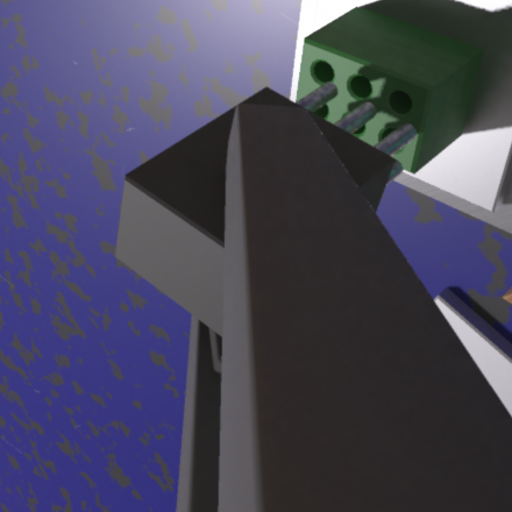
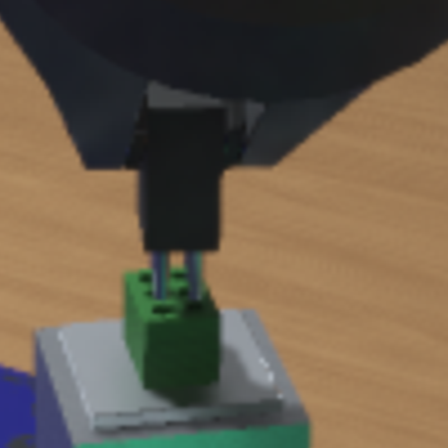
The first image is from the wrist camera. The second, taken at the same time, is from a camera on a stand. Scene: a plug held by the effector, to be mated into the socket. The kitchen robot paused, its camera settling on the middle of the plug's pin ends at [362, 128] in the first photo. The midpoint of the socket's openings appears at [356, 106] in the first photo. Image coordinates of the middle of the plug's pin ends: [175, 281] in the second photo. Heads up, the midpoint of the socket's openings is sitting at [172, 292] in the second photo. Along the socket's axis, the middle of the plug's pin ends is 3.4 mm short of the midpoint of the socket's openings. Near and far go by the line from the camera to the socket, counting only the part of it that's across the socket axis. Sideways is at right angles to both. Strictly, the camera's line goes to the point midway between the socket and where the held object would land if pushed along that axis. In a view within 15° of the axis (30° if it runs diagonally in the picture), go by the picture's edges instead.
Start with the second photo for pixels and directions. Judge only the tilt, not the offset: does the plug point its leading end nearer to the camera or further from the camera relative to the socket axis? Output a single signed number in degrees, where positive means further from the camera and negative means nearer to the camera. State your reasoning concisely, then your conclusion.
If it were straight, the plug would be seen about 62° from end-on
It's seen about 62° from end-on
Its rear end leans 62 - 62 = 0°
So: 0
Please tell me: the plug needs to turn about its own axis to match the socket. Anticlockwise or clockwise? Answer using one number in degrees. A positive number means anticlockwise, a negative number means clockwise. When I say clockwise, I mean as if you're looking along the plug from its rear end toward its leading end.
7
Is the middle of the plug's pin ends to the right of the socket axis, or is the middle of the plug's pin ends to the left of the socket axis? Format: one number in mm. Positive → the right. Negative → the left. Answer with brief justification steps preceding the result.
Leading end at [175, 281], socket at [172, 292]
Gap along the axis ≈ 3.4 mm
Pushed straight in, it lands at [175, 301]
Its miss has a component of 3.6 px to the right
Scale that way ≈ 6.58 px/mm
Offset = 3.6 / 6.58 = 0.5 mm
So: 0.5
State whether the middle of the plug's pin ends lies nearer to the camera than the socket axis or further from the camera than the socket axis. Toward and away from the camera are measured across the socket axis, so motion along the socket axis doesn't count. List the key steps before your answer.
The second photo: leading end at [175, 281], socket at [172, 292]
The first photo: leading end at [362, 128], socket at [356, 106]
Let g be the gap along the axis, d the offset away from the second photo's camera, and s the offset to the right in the second photo
s ≈ 0.5 mm
In the second photo it looks 1.6 mm out along the axis: 0.88 g + 0.48 d = 1.6
In the first photo it looks 2.4 mm across the axis (down is positive): -0.91 d - 0.42 s = 2.4
Solving: g = 3.4 mm, d = -2.9 mm
So: Nearer
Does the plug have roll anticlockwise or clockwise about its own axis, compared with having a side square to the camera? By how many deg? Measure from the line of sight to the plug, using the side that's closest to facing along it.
Anticlockwise, 6°
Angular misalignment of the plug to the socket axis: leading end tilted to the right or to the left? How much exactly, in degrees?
0°
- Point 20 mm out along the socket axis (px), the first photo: [253, 178]
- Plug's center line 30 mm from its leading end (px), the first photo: [193, 251]
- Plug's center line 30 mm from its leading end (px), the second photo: [180, 98]
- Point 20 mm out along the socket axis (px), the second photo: [174, 173]
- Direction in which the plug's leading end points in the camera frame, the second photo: [0.03, 0.84, 0.54]
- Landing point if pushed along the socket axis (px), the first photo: [378, 116]
